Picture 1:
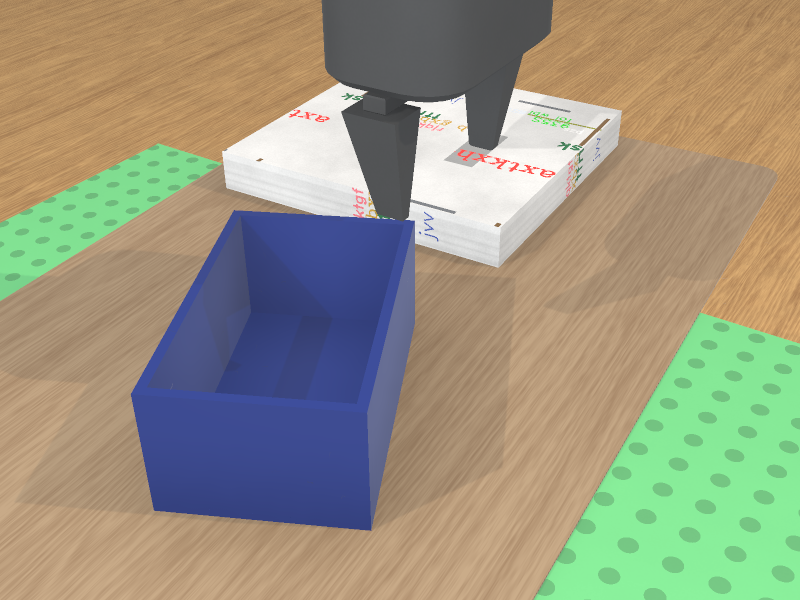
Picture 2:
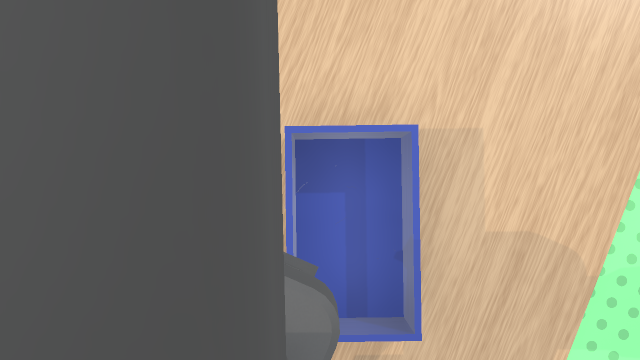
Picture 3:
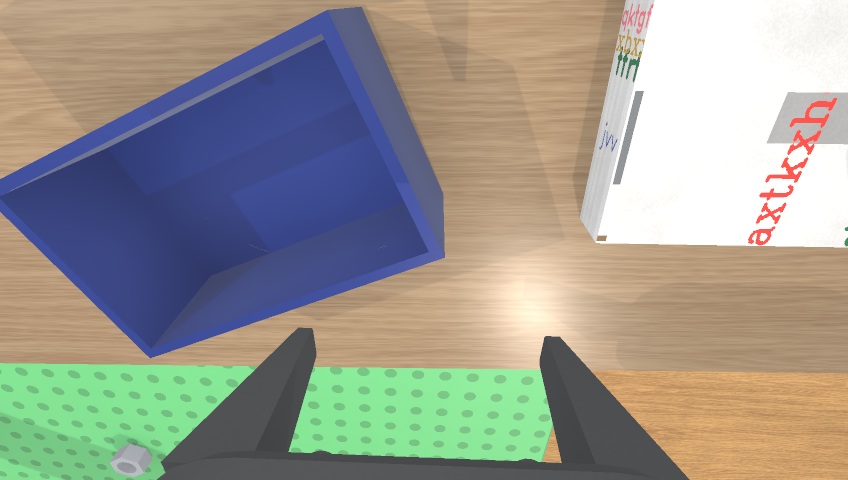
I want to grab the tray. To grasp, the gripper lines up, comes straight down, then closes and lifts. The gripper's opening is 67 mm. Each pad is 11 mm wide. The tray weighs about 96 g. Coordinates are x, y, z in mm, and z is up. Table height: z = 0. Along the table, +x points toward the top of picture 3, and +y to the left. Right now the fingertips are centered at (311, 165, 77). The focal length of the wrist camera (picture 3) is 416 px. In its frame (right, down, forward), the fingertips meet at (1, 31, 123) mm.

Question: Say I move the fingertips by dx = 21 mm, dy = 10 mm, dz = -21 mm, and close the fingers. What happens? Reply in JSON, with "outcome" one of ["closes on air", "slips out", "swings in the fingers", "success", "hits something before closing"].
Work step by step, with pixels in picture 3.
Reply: Open fingertips: (291, 244) and (504, 250)
Their height above the table: 57 mm
Way in: clear.
Between the pads: nothing. They close 4 mm short of it.
Answer: {"outcome": "closes on air"}

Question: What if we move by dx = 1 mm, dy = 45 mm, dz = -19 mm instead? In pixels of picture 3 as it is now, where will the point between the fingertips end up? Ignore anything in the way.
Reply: (293, 300)

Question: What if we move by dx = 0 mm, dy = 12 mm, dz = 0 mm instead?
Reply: (386, 344)

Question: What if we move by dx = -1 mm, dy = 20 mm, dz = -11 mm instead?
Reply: (365, 320)

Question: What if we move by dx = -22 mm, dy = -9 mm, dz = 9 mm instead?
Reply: (458, 419)
